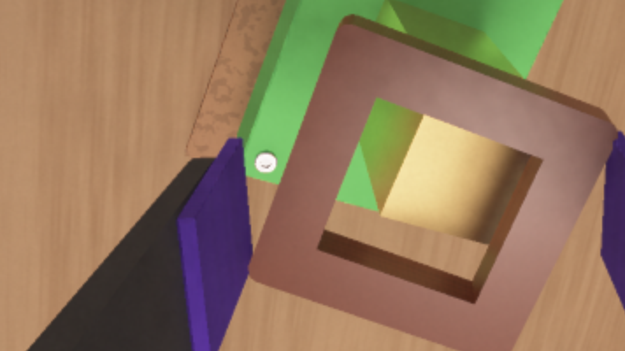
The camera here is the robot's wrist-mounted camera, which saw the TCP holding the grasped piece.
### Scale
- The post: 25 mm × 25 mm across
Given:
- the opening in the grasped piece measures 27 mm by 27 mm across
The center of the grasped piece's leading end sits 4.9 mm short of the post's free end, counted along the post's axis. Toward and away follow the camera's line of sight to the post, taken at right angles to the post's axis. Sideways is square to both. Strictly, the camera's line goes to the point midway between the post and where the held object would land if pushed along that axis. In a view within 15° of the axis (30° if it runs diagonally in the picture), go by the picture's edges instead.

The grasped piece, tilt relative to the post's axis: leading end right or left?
Right
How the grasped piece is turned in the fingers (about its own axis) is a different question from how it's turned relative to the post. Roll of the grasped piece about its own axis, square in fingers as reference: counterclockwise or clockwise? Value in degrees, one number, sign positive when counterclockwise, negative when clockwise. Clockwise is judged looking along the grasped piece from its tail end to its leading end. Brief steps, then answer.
Across its leading end, its midline runs from (296, 138) to (553, 231)
Square in the fingers, that would run from (289, 188) to (565, 183)
So it's rolled about 23° clockwise
Final answer: -23
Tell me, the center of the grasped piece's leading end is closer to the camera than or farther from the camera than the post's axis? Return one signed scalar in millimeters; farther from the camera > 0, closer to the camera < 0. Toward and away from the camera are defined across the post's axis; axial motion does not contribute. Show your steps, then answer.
Leading end at (427, 185), post at (474, 172)
Gap along the axis ≈ 4.9 mm
Pushed straight on, it lands at (421, 172)
Its miss has a component of 23.2 px closer to the camera
Scale that way ≈ 5.1 px/mm
Offset = 23.2 / 5.1 = 4.5 mm
Final answer: -4.5
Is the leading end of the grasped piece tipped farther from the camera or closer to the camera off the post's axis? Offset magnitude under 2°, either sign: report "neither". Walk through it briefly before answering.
Leading end at (427, 185)
10 mm back along its center line: (428, 213)
If it were straight, that would be at (440, 217)
The difference has a component of 8.4 px closer to the camera
At about 5.61 px/mm, that's 8.4 / 5.61 = 1.5 mm
Its tail end leans asin(1.5 / 10) = 9° that way, so its leading end points farther from the camera
Final answer: Farther
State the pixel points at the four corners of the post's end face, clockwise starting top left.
(436, 86), (568, 130), (507, 250), (379, 215)
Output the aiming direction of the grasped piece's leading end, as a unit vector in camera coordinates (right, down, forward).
[0.00, -0.30, 0.95]
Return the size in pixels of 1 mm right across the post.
5.9
